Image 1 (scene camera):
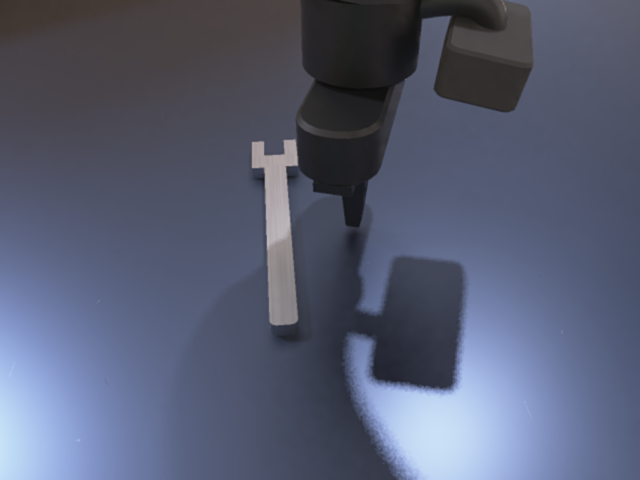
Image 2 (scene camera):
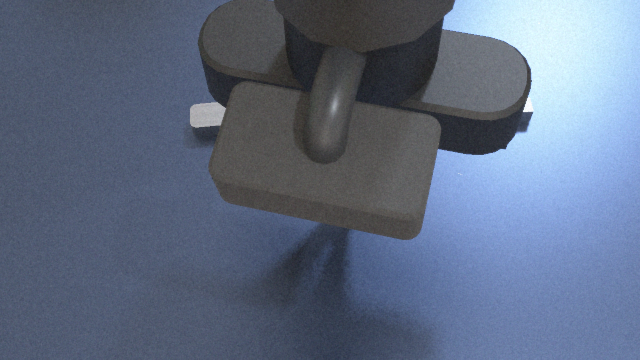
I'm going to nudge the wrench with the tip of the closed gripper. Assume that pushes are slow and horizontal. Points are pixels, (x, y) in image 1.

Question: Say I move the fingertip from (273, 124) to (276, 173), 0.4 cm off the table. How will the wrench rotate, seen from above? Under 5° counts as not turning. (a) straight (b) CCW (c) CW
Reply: a
